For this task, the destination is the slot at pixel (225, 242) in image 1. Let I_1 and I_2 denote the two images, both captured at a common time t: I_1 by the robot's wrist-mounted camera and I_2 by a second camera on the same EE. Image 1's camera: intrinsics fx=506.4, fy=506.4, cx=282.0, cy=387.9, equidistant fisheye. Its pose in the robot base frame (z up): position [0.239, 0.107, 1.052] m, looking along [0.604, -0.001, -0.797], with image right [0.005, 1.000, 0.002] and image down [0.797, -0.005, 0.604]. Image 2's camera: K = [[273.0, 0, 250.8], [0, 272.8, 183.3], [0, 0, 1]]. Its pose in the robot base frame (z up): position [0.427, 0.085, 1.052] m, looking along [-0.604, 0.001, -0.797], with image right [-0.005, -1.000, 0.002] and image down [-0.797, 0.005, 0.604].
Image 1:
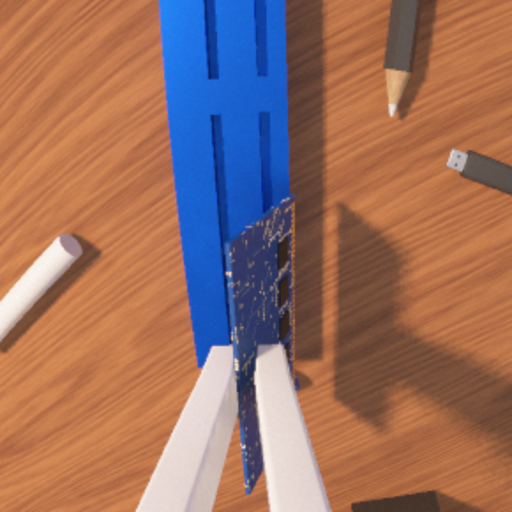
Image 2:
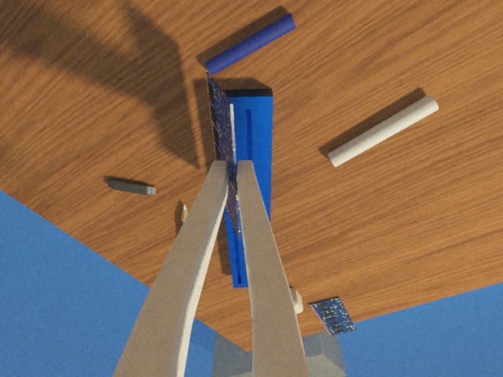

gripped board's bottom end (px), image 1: (293, 313)
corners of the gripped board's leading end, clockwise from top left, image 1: (290, 200), (294, 201), (295, 405), (291, 404)
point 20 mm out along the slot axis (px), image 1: (219, 263)
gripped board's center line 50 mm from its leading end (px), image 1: (242, 385)
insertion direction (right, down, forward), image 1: [0.00, -0.60, 0.80]
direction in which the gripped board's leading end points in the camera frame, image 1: [0.33, -0.56, 0.76]
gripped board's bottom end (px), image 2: (214, 141)
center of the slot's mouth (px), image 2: (250, 168)
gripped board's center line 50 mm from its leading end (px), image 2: (234, 181)
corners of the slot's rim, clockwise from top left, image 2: (246, 110), (251, 110), (253, 212), (249, 212)
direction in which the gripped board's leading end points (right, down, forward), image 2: [-0.34, -0.58, 0.74]
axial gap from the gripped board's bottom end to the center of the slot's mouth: 6.1 mm
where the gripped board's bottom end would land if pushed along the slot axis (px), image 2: (215, 137)
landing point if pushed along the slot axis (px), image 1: (293, 306)
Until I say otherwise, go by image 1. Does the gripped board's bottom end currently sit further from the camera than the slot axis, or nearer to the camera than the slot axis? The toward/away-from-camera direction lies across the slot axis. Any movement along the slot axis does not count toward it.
further
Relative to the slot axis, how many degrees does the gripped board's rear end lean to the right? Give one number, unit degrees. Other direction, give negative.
-19.5
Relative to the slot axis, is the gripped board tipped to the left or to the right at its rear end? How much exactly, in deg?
left, 19.5°
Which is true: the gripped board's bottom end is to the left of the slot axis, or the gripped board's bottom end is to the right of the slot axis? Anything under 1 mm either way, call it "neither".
right
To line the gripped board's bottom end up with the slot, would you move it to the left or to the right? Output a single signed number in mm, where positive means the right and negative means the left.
-28.3
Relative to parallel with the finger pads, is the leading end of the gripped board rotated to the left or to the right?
right
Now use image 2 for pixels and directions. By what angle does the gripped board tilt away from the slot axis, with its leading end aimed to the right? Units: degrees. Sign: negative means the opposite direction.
-19.5
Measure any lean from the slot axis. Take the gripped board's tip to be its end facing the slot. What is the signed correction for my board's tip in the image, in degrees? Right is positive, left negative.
19.5°
